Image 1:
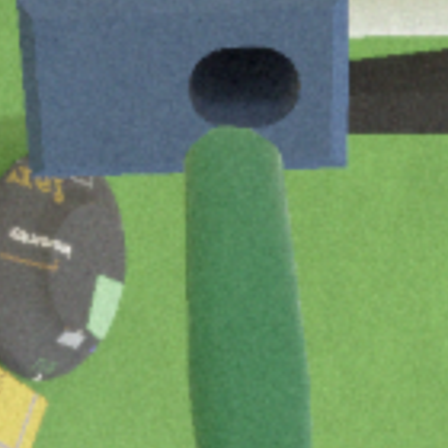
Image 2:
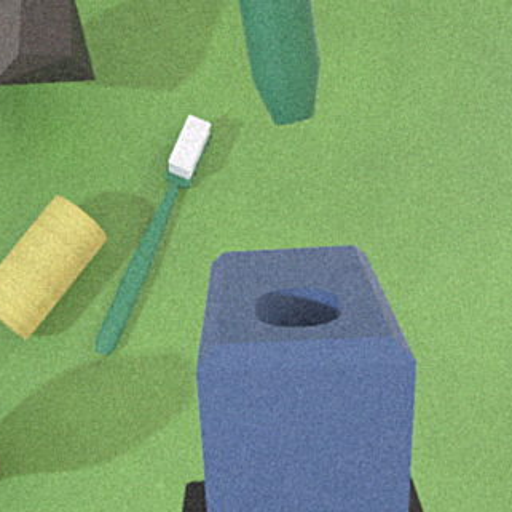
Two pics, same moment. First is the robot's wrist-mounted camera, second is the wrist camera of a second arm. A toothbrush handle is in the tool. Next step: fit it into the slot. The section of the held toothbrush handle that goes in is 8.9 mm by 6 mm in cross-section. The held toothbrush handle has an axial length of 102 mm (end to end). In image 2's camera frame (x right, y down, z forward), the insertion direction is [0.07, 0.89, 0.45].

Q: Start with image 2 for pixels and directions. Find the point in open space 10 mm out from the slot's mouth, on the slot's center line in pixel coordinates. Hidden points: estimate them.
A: (295, 204)

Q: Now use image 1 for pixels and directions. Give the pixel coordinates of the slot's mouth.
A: (244, 87)

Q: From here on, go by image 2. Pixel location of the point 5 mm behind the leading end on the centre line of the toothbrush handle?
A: (285, 59)

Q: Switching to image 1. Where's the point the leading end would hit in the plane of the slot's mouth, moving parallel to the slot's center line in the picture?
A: (228, 87)

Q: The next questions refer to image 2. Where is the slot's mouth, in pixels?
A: (297, 306)

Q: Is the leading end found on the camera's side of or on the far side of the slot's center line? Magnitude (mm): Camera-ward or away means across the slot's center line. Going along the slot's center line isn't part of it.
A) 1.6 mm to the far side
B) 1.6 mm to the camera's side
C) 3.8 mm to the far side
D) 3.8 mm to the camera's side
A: A

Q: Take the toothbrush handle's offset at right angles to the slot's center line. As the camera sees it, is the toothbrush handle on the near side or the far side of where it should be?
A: the far side

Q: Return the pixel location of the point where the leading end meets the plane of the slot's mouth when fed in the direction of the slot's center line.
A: (297, 301)

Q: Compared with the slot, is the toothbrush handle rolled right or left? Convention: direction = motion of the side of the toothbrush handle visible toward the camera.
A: left

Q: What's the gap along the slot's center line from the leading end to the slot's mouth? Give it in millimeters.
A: 17.4 mm

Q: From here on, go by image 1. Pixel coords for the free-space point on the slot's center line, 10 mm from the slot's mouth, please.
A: (246, 119)

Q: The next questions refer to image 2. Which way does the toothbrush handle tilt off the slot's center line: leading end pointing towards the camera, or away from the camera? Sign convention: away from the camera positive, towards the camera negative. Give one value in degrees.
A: 1

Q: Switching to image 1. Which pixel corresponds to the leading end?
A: (231, 144)

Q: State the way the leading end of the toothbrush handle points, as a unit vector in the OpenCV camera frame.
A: [0.03, -0.57, 0.82]

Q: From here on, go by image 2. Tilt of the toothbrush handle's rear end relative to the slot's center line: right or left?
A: left

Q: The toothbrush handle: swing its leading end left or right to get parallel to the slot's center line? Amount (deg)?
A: left, 8°

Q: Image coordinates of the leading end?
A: (294, 118)

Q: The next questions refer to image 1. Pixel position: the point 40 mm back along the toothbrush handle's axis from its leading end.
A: (250, 407)
